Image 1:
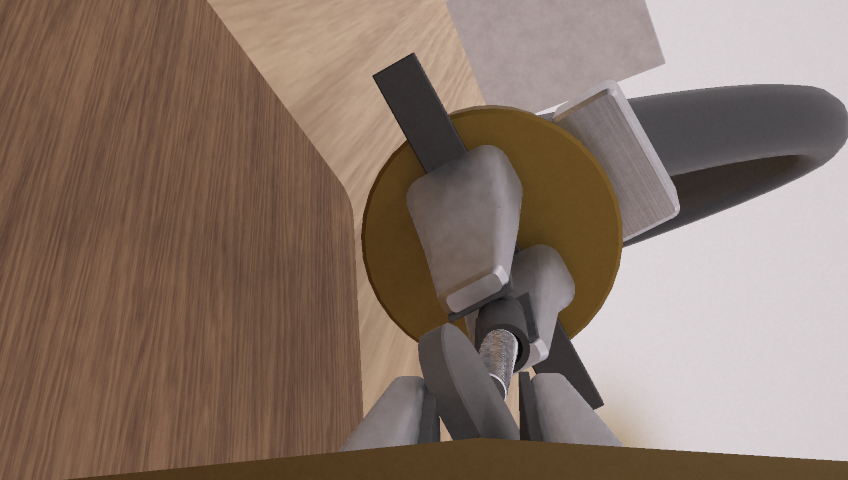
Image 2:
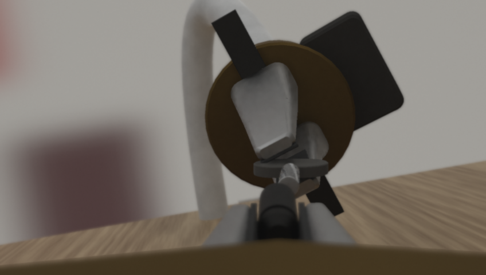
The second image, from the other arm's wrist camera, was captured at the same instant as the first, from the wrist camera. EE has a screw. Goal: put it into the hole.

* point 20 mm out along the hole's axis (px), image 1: [506, 388]
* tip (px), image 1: [500, 346]
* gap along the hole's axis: 8.5 mm
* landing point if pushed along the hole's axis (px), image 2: [289, 196]
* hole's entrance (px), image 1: [503, 349]
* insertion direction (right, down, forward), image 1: [0.06, -0.17, 0.98]

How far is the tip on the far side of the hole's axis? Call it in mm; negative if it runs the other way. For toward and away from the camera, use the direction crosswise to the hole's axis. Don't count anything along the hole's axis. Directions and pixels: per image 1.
-3.2

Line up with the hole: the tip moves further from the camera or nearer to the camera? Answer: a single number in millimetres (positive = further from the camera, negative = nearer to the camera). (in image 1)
+3.2
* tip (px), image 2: [288, 186]
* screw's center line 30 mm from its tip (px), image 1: [479, 412]

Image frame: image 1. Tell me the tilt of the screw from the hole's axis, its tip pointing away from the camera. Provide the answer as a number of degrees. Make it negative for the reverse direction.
+1

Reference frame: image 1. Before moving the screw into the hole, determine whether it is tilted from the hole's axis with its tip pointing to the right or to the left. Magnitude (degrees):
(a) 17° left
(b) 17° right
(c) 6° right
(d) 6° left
c
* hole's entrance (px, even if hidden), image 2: [277, 200]
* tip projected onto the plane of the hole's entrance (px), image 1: [499, 331]
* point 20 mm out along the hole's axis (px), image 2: [276, 178]
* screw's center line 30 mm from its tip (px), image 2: [290, 168]

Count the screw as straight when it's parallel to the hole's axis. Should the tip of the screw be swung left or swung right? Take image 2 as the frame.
It should be swung right.

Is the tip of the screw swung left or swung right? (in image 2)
It's swung left.

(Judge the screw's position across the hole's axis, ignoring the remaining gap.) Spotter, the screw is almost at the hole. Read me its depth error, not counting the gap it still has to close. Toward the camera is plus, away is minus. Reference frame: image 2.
+0.8 mm

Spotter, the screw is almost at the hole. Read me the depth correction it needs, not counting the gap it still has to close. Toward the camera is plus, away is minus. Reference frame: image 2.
-0.8 mm
